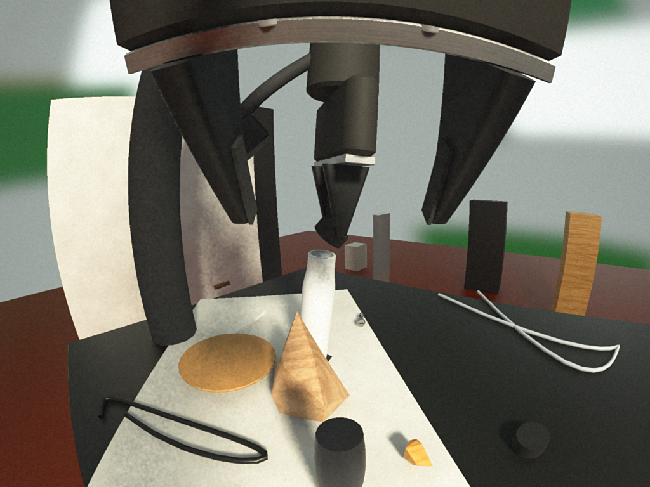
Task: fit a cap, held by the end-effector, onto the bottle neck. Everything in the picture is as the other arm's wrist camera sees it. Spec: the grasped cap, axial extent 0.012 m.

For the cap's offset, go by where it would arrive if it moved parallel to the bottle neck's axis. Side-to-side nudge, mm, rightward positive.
-3.1 mm

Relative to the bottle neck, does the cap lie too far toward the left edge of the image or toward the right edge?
It lies too far toward the right edge.

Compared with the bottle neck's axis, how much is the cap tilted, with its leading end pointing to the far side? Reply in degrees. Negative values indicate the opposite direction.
5

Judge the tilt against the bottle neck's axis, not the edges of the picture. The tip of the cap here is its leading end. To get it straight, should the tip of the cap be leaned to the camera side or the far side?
Lean it 5° to the camera side.

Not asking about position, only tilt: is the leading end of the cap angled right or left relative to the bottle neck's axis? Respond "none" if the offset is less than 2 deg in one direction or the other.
Left

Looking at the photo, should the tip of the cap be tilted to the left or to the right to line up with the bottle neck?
To the right.

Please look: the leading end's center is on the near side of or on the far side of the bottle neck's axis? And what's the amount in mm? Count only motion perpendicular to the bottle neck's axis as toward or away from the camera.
Unclear from this view: somewhere between 10.0 mm to the near side and 3.0 mm to the far side. I'd look again from closer, or from another side.

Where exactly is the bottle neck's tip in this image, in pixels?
(322, 253)

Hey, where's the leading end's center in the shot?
(327, 236)

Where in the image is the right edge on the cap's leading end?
(340, 246)

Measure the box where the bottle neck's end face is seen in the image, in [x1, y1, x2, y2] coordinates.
[308, 249, 335, 258]

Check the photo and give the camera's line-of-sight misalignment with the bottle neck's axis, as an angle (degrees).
72 deg

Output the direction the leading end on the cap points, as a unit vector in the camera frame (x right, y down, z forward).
[-0.63, 0.72, 0.28]

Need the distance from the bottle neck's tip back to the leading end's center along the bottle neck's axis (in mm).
16.3 mm

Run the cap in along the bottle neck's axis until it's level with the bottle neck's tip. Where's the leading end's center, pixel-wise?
(325, 253)

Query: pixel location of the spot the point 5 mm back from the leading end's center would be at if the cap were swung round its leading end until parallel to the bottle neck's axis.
(328, 231)
